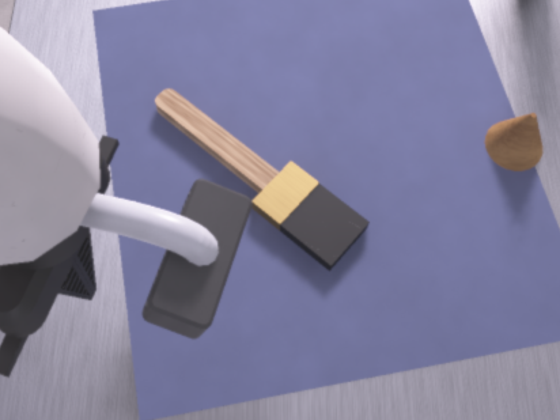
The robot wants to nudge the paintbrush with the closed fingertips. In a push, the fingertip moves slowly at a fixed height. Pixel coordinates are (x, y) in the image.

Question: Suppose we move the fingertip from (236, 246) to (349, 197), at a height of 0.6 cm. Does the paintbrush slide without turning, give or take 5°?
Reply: No
